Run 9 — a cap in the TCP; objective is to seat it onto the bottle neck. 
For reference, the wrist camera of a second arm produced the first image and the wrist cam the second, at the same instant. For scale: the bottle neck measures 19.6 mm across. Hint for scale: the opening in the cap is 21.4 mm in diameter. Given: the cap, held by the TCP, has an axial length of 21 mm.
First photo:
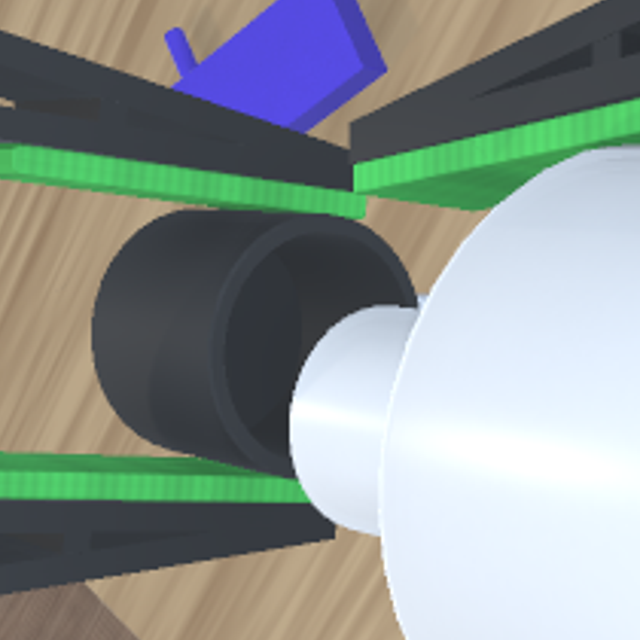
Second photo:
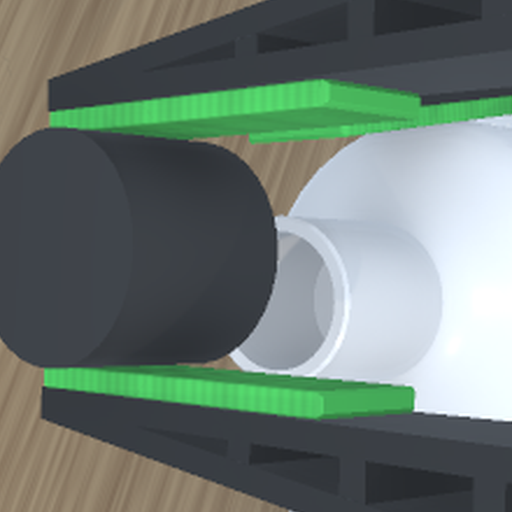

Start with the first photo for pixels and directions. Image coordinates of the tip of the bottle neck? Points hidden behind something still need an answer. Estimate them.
(376, 419)

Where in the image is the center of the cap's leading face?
(321, 349)

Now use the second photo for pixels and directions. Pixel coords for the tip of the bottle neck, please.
(276, 300)

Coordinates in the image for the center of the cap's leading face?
(193, 253)

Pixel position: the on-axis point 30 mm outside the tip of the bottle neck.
(87, 299)

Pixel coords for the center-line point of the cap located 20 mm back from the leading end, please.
(56, 248)

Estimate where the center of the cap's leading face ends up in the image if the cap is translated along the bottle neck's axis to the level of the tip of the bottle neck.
(259, 255)

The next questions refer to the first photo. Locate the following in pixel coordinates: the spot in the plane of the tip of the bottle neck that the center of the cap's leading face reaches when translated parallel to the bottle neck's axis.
(403, 360)

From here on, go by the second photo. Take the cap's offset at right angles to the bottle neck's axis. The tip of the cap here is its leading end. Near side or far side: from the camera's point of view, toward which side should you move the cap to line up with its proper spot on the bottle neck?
Near side

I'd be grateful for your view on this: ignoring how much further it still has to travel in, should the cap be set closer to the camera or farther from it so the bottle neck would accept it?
closer

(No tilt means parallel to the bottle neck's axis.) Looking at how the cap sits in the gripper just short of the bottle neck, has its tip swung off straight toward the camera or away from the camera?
Its tip has swung 2° toward the camera.

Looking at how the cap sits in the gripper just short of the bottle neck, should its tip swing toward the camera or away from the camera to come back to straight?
Its tip should swing 2° away from the camera.

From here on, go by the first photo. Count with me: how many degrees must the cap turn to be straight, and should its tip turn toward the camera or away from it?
2 degrees, away from the camera.

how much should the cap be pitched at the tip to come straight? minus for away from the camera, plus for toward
-2°

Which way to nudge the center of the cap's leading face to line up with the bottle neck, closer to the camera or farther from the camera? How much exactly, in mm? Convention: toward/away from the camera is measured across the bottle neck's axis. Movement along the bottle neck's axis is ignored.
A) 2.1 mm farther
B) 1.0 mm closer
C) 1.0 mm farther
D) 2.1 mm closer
D

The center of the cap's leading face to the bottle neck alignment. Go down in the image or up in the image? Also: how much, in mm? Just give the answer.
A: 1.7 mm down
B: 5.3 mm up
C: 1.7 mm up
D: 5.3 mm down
D

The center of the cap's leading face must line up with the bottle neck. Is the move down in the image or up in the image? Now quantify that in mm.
down, 5.3 mm
